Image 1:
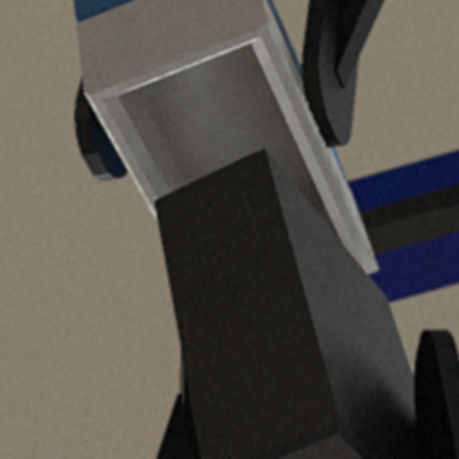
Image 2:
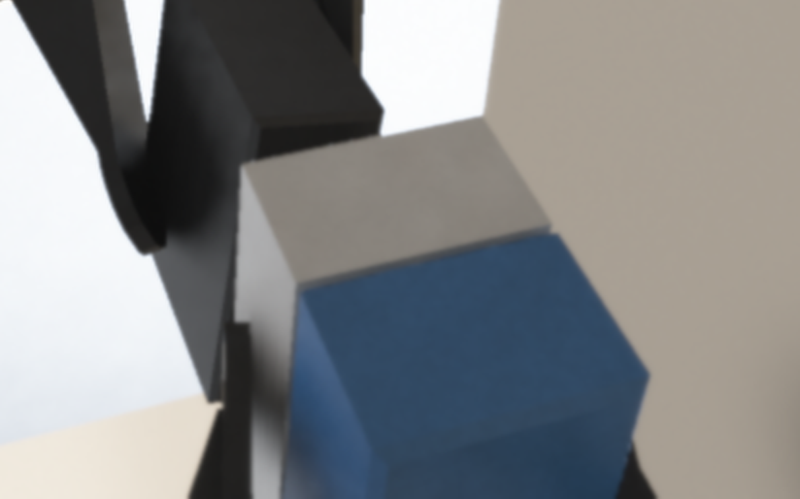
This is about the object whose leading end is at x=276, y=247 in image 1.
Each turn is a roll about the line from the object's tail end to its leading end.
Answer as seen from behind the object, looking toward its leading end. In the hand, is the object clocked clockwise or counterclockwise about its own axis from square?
Counterclockwise

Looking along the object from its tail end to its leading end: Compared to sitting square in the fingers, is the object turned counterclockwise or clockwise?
Counterclockwise

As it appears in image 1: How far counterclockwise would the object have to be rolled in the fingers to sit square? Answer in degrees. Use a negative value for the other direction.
-31

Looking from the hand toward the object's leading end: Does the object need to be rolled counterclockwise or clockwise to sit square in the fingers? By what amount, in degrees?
Clockwise, 31 deg
